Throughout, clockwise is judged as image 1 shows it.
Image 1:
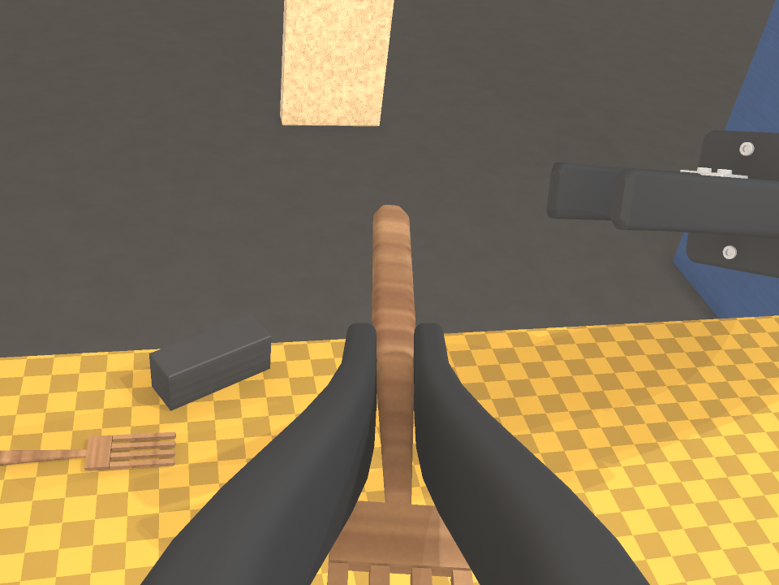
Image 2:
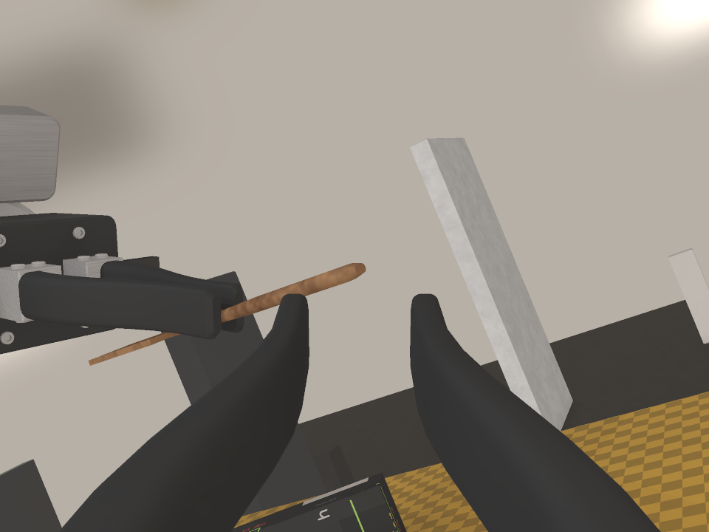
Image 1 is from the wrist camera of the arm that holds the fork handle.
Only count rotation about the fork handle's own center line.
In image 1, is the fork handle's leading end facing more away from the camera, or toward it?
Away

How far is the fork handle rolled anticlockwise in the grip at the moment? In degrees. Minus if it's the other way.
-7

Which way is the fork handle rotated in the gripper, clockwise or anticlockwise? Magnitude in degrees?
Clockwise, 7°
